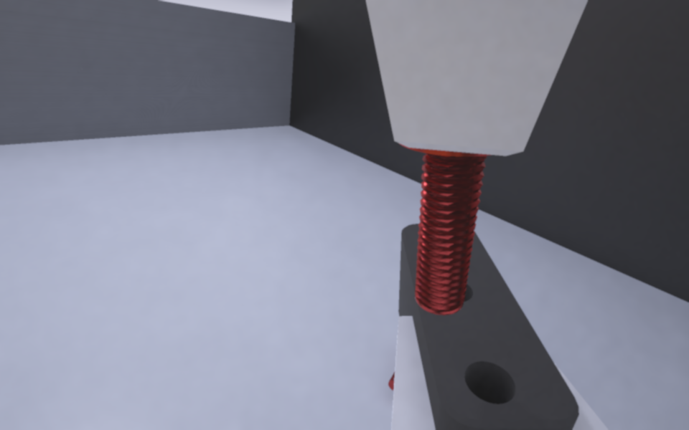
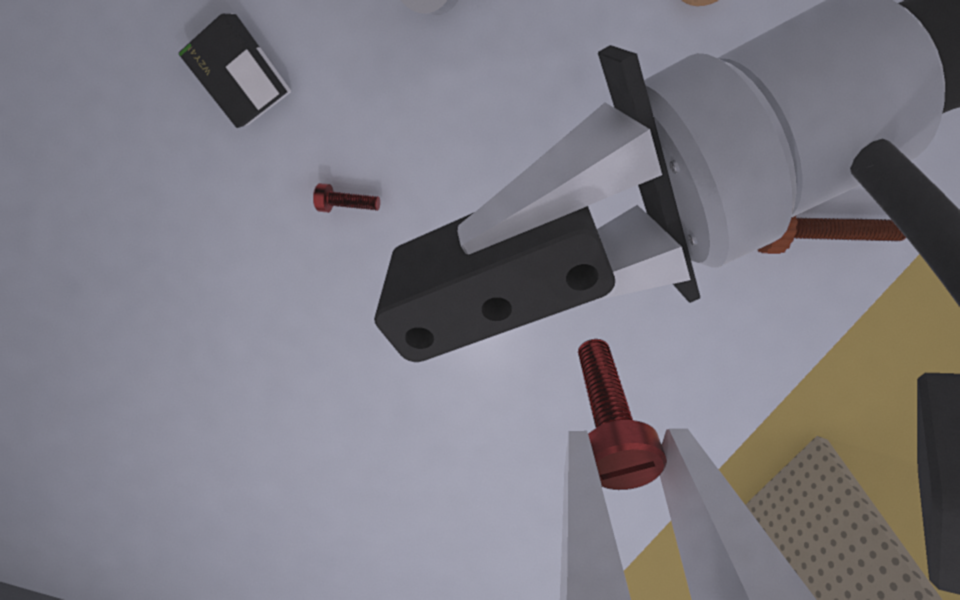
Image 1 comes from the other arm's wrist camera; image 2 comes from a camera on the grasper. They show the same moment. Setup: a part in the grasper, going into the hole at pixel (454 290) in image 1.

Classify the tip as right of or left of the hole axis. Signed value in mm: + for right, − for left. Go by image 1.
-4.0

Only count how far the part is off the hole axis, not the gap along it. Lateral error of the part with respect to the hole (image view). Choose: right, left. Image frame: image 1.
Left

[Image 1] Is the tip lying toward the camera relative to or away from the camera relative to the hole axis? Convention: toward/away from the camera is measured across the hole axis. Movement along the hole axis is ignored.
Toward

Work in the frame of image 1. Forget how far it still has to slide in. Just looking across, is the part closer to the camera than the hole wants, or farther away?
closer
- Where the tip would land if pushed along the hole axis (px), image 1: [431, 366]
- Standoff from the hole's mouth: 24.5 mm

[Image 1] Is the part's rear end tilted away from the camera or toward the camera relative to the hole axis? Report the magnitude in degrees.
0.7 degrees toward
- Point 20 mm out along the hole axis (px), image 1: [460, 243]
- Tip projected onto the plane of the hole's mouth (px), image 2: [582, 307]
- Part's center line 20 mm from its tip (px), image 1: [446, 229]
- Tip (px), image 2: [593, 349]
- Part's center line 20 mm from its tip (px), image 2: [605, 391]
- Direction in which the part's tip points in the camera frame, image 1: [0.05, 0.88, 0.48]
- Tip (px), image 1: [438, 298]
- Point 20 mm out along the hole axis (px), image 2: [497, 343]
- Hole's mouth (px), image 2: [496, 309]
